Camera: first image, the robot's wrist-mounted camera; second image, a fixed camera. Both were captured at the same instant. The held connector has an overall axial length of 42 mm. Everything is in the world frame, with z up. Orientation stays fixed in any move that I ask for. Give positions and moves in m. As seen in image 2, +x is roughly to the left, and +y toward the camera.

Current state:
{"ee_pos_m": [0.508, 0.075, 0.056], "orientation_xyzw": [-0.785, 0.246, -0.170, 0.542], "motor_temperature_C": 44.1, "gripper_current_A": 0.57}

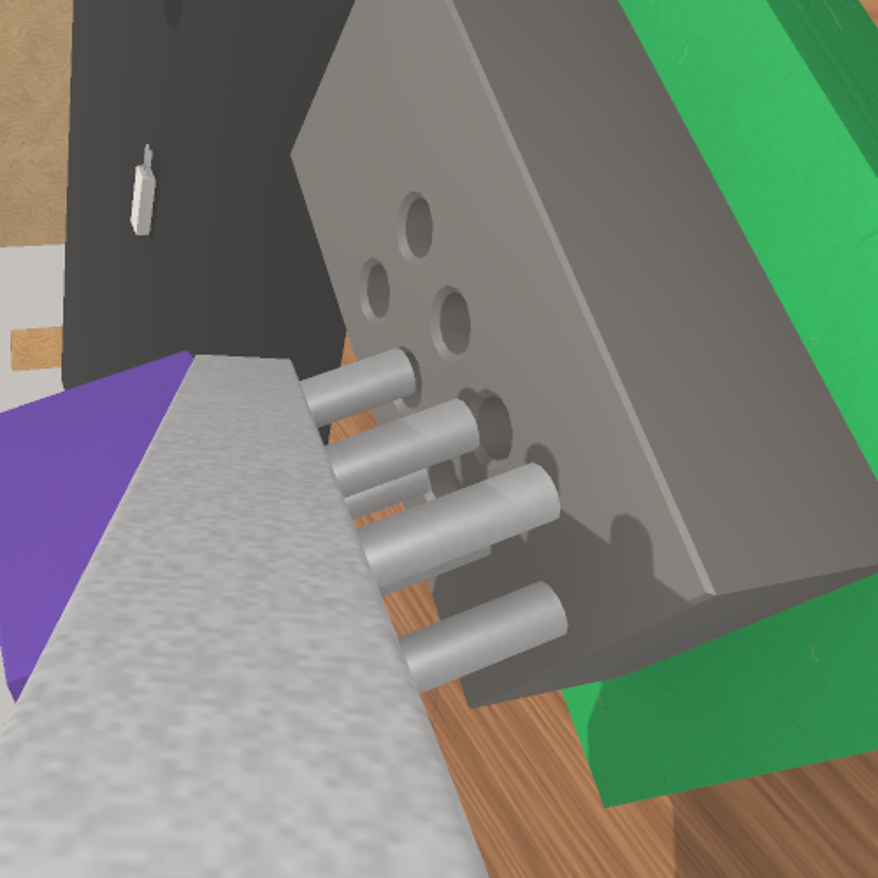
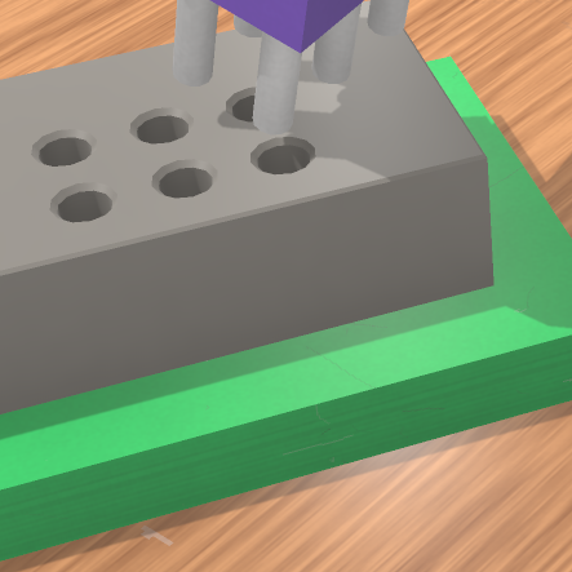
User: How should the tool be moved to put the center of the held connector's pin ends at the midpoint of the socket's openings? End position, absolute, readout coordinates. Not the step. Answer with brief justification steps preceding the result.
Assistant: Now at [0.508, 0.075, 0.056]
Move by [0.014, 0.013, -0.005]
x: 0.508 + 0.014 = 0.522
y: 0.075 + 0.013 = 0.088
z: 0.056 - 0.005 = 0.051
So: [0.522, 0.088, 0.051]
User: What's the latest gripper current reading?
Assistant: 0.57 A
